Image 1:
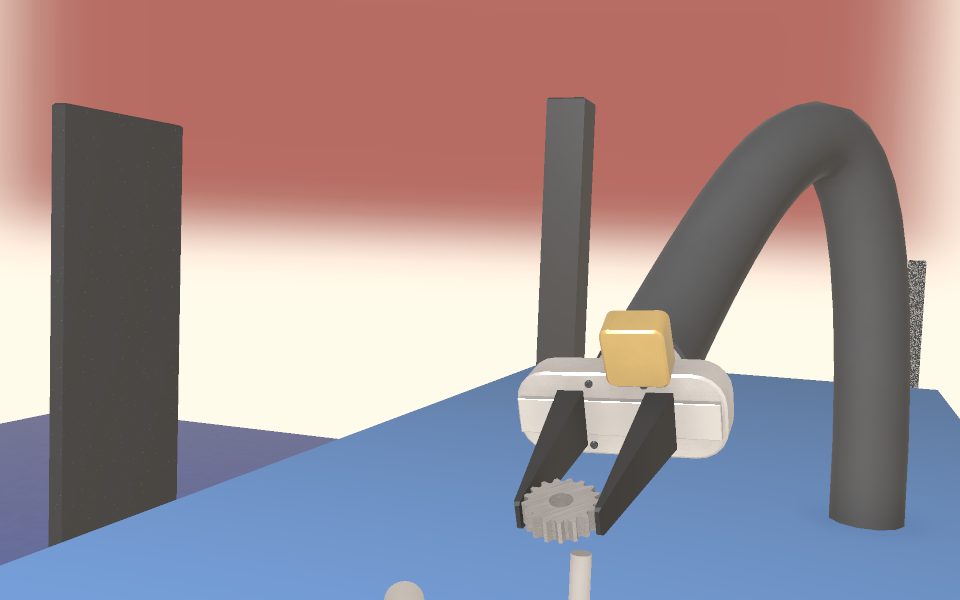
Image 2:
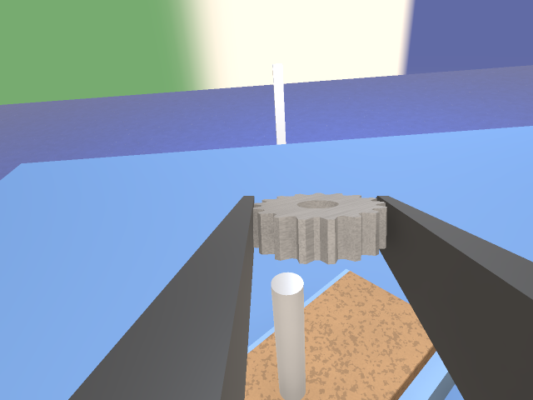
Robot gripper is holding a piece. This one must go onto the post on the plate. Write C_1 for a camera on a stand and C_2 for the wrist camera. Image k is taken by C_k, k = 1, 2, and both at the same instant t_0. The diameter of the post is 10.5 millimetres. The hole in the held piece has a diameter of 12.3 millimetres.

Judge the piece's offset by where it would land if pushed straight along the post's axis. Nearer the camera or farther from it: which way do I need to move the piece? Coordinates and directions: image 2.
Nearer the camera.
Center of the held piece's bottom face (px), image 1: (562, 519)
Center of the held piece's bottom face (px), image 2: (318, 241)
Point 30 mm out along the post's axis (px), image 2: (283, 203)
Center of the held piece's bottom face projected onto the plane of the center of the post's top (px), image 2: (318, 280)
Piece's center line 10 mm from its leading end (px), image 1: (561, 502)

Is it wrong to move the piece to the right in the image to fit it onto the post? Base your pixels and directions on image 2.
Yes
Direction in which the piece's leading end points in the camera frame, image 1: [0.11, 0.92, 0.37]

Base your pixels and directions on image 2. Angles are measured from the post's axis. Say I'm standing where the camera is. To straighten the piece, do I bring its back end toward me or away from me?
Toward

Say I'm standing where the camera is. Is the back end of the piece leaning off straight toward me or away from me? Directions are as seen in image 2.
Away
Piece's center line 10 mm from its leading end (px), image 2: (317, 209)
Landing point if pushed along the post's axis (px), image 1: (561, 550)
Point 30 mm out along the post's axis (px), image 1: (583, 493)
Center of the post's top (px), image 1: (581, 553)
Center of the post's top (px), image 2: (287, 283)

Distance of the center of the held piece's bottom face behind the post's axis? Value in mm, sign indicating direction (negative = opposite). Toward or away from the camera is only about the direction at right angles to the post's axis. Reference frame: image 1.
2

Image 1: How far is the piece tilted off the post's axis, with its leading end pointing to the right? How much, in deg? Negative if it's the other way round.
7

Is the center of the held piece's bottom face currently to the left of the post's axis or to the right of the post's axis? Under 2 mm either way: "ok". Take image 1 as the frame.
Left
